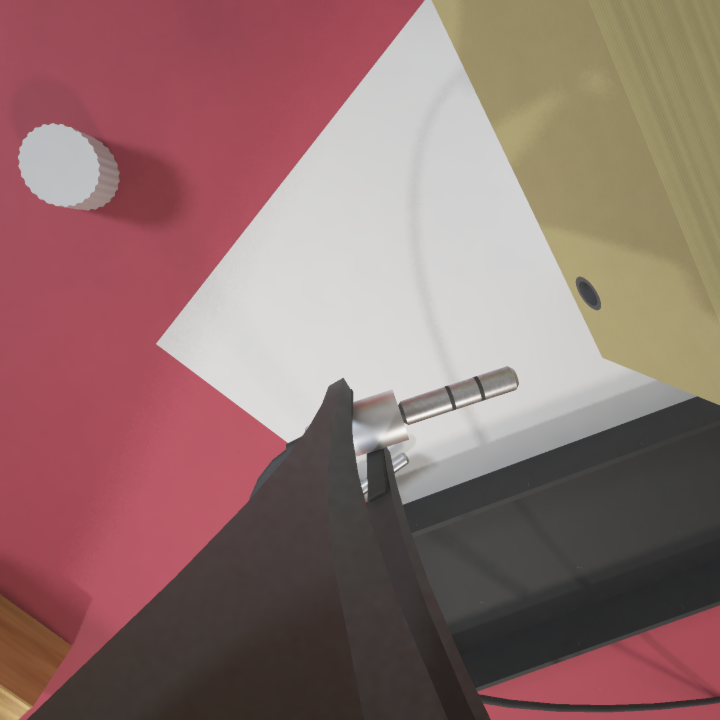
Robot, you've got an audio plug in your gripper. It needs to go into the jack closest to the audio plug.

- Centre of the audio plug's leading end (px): (515, 376)
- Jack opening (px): (588, 293)
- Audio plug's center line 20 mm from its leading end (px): (438, 401)
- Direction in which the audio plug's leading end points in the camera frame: [0.95, -0.32, -0.04]
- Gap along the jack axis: 2.60 cm
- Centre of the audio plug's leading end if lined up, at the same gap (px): (496, 346)
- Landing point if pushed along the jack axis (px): (608, 323)
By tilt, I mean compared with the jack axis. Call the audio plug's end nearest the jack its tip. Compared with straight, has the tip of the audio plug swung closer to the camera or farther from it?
farther
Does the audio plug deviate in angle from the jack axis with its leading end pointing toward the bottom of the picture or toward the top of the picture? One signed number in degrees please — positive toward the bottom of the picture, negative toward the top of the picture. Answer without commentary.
+11.7
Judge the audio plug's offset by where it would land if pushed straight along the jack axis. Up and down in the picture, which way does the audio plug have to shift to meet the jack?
Up
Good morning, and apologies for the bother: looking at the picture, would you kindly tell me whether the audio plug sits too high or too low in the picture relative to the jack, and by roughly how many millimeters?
Too low, by 8.8 mm
